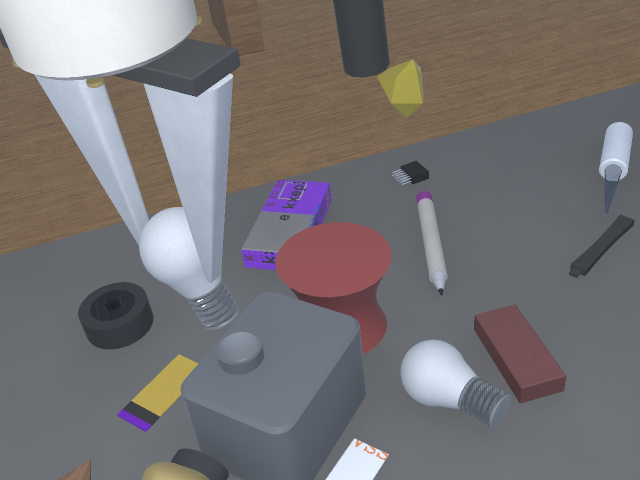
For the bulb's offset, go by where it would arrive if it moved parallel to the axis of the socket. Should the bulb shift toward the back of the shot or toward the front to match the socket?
Toward the back
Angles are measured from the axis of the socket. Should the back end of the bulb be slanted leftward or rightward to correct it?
It should be slanted rightward.
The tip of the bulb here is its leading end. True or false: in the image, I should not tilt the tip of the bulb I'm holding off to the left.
False
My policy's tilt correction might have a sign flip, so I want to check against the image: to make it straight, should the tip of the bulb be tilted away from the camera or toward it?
The tip should be tilted away from the camera.
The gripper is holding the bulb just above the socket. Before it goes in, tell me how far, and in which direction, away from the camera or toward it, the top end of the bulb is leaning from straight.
14 degrees, away from the camera
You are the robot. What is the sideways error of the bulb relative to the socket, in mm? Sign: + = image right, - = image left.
-3.9 mm
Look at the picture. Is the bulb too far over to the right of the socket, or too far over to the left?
left
